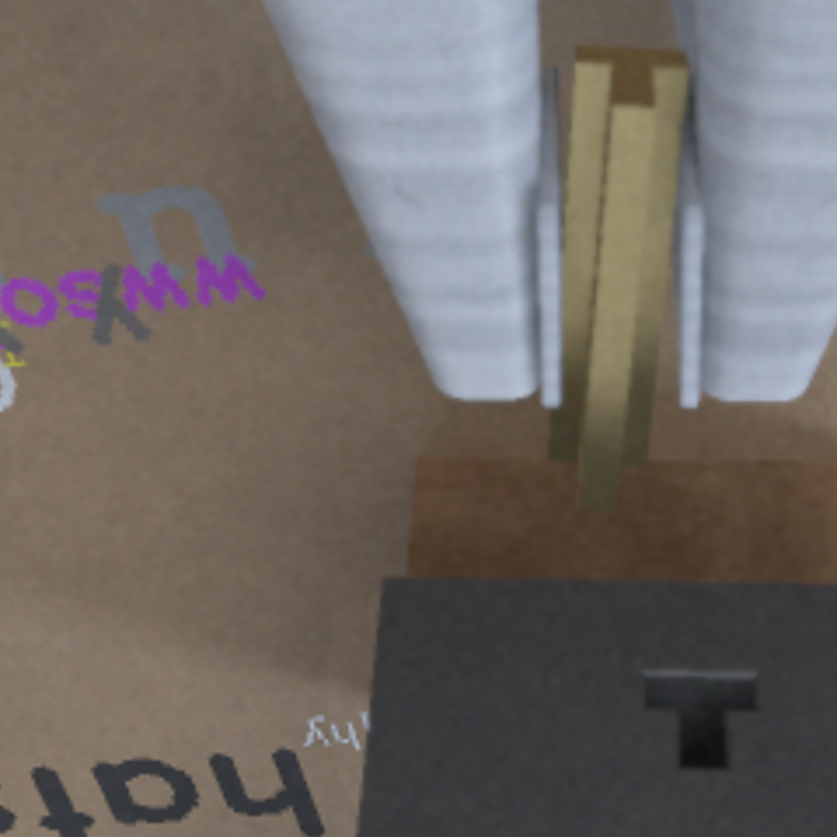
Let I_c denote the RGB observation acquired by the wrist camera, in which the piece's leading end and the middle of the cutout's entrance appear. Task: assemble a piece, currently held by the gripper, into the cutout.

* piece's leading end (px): (596, 477)
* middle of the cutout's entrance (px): (701, 719)
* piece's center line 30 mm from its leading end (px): (628, 126)
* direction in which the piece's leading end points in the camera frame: [-0.02, 0.86, 0.51]
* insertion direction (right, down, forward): [0.06, 0.83, 0.56]
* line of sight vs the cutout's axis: 38 degrees
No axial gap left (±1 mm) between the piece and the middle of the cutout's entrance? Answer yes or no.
no
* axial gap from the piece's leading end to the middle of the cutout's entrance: 11.2 mm
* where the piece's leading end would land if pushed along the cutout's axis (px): (597, 583)
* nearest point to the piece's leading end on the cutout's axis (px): (705, 610)
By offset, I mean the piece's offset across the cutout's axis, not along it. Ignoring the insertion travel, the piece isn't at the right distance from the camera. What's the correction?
Bring it closer to the camera.
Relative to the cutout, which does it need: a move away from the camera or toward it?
toward
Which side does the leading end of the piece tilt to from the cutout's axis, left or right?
left
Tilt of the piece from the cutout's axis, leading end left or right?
left
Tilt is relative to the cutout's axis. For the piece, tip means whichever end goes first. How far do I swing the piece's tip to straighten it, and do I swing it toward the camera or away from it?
4°, away from the camera
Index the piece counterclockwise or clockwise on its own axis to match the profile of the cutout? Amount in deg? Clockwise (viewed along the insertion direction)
0 degrees
